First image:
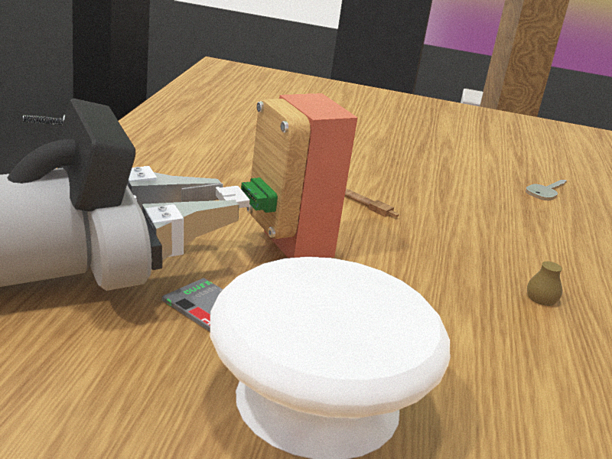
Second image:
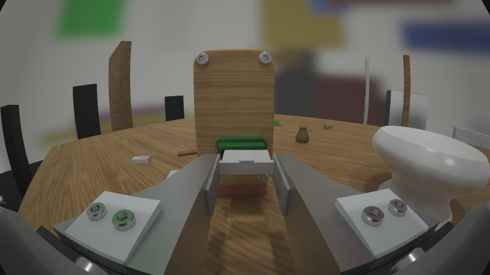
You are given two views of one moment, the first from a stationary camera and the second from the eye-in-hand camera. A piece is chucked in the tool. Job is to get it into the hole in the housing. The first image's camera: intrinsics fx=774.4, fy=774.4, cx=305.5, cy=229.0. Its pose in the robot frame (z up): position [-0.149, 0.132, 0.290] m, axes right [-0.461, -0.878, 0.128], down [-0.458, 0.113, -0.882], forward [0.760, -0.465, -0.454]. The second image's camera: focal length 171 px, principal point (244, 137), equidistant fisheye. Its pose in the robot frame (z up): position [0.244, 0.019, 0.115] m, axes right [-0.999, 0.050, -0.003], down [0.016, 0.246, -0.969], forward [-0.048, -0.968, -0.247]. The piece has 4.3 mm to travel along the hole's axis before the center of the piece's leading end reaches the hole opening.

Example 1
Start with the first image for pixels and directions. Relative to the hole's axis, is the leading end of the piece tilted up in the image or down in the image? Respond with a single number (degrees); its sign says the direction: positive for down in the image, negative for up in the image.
-2
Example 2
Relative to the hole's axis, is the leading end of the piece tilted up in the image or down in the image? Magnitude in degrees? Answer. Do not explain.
Up, 2°
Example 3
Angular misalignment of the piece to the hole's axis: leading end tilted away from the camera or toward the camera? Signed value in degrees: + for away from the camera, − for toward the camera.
-4
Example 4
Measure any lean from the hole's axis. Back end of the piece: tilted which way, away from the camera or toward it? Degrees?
Away from the camera, 4°
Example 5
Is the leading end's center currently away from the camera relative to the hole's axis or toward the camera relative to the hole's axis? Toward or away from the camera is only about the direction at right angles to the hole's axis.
Toward
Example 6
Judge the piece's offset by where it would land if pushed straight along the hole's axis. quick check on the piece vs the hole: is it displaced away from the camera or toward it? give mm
toward the camera, 2 mm
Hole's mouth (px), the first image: (248, 196)
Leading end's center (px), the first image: (243, 196)
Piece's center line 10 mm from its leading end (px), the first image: (228, 198)
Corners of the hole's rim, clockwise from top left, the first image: (242, 185), (256, 199), (255, 207), (241, 193)
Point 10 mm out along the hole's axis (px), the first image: (233, 197)
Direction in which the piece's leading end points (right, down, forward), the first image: [0.90, -0.15, 0.40]
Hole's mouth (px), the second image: (241, 154)
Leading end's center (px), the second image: (246, 154)
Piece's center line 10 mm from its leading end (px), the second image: (246, 164)
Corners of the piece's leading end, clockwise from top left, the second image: (224, 149), (267, 149), (267, 159), (224, 159)
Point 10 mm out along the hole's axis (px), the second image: (242, 162)
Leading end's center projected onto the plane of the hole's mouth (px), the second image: (245, 151)
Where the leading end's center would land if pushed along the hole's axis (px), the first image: (250, 195)
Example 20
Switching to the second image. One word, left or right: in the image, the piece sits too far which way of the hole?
right
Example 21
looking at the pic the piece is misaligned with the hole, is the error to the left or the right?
to the right
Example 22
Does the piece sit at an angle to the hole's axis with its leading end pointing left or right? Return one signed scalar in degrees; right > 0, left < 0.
3
